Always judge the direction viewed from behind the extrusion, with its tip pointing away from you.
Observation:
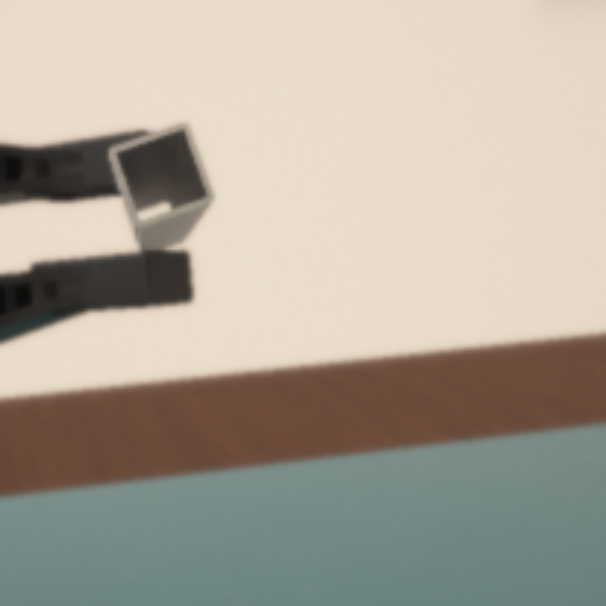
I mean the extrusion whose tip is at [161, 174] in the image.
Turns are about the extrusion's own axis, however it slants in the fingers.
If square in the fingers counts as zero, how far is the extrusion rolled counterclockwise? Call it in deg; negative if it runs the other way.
-15.2
